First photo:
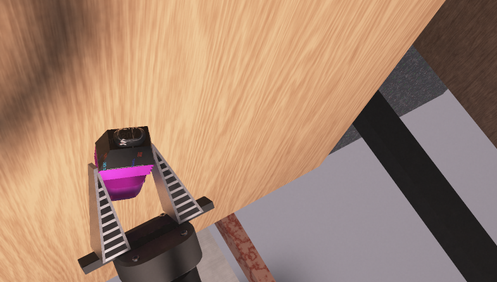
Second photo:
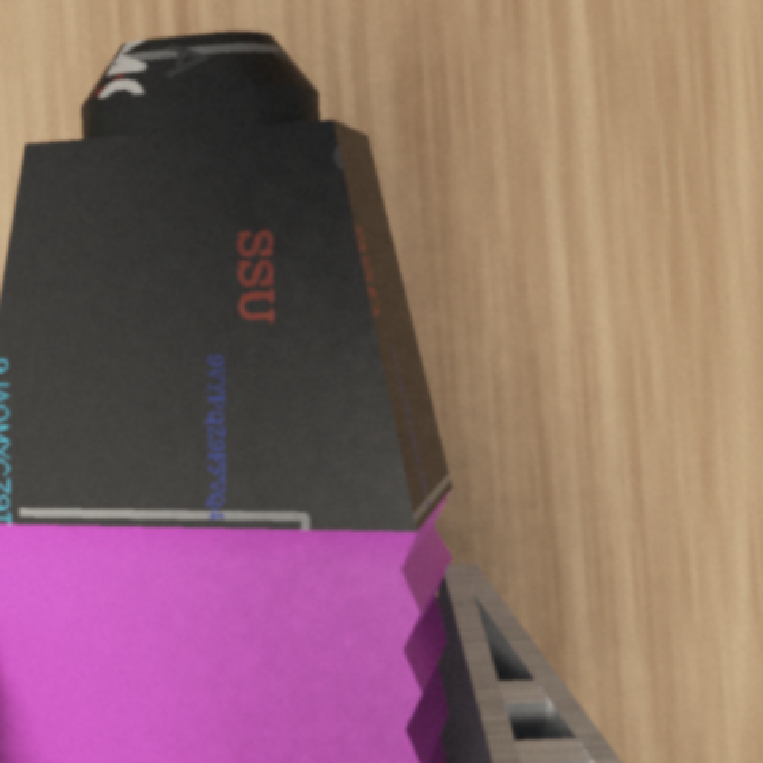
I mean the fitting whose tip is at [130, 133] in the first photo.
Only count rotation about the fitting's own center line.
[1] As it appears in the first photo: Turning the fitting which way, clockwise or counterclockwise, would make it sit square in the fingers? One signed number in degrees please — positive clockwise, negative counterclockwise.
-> -18
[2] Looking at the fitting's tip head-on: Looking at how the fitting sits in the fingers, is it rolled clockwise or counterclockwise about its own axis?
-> clockwise
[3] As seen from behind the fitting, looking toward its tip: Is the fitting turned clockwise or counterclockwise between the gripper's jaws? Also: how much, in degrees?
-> counterclockwise, 18 degrees
